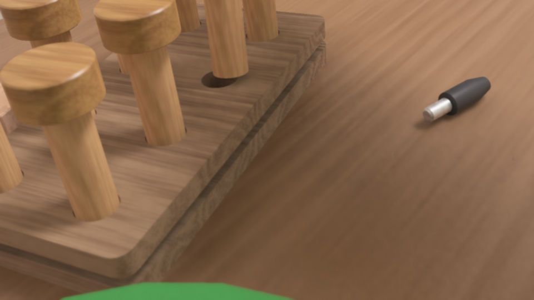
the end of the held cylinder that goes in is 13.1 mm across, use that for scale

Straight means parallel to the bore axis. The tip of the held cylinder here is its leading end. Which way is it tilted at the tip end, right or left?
left
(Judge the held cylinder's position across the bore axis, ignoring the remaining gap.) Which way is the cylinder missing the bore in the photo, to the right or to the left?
It's missing it to the right.
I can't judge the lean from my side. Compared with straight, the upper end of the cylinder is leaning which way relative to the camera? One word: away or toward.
away
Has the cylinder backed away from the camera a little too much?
No
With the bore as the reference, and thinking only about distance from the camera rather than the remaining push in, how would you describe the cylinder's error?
Closer to the camera than the target
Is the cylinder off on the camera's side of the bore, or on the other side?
the camera's side
